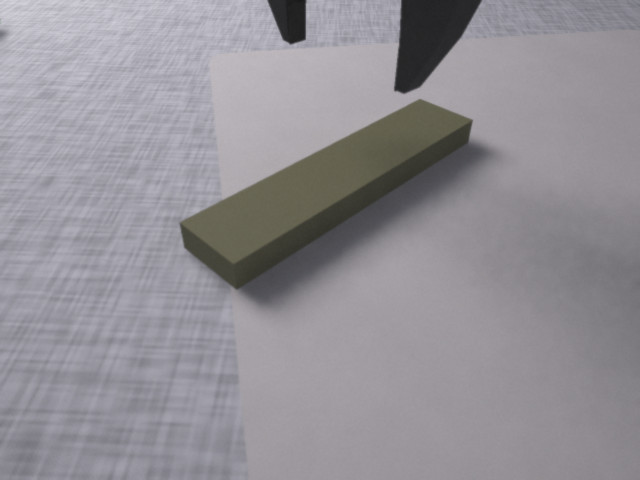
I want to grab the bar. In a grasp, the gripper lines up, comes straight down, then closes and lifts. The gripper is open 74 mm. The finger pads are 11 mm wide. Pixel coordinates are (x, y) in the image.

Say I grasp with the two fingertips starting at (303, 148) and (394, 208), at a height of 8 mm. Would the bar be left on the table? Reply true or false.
false
